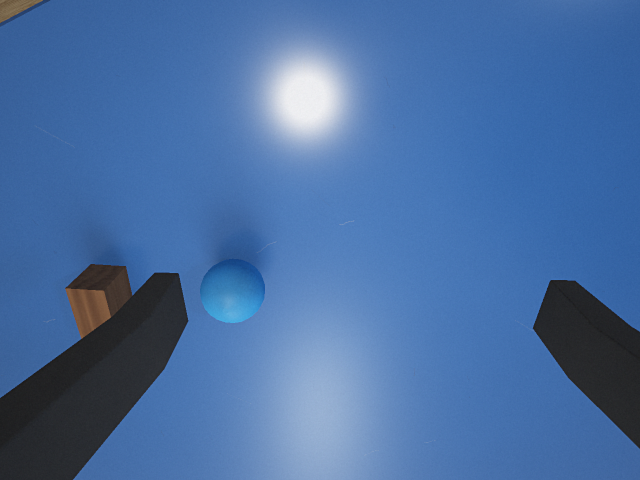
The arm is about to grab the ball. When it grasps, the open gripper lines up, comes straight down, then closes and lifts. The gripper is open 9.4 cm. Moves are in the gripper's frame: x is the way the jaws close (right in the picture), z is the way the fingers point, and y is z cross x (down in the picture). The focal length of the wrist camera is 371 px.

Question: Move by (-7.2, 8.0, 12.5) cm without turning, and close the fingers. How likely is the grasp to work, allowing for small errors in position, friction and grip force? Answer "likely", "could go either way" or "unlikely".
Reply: likely

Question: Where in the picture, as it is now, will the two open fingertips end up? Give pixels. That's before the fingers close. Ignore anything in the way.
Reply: (160, 278) and (300, 281)
